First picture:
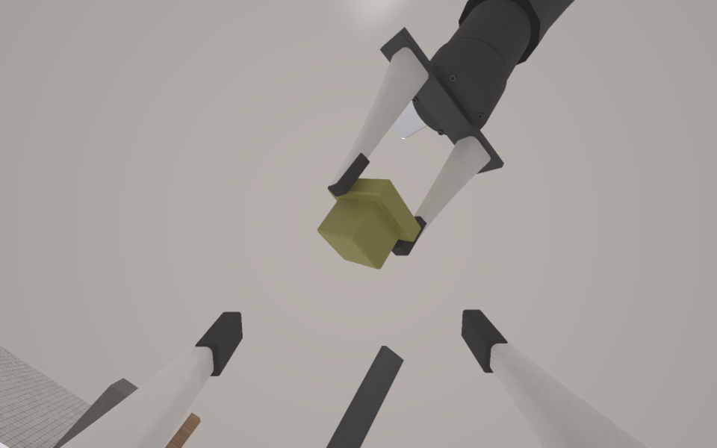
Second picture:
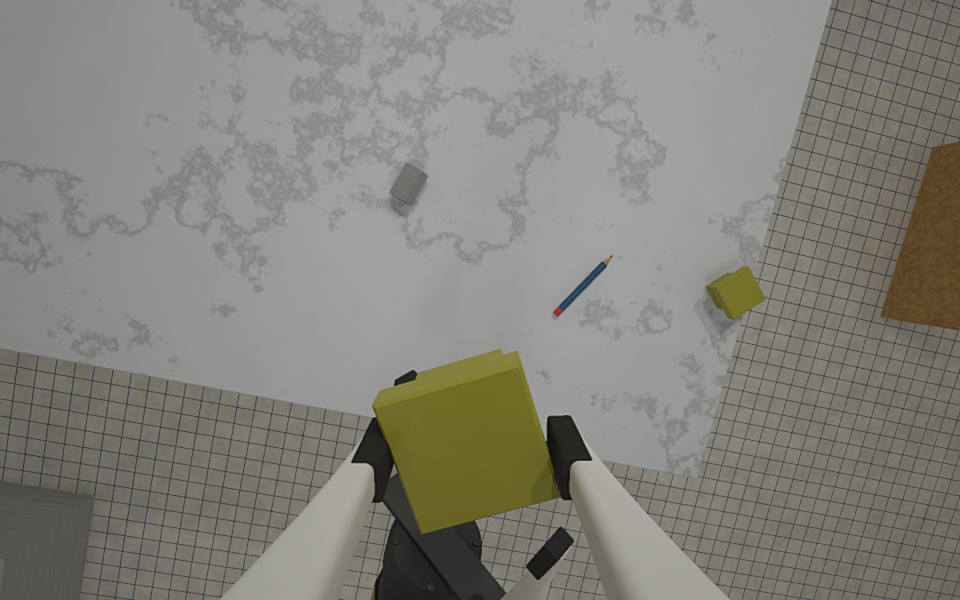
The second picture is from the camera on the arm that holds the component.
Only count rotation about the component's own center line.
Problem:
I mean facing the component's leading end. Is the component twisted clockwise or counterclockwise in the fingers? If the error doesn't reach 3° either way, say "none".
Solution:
Clockwise
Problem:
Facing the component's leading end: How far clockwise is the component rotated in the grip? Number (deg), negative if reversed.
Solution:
17
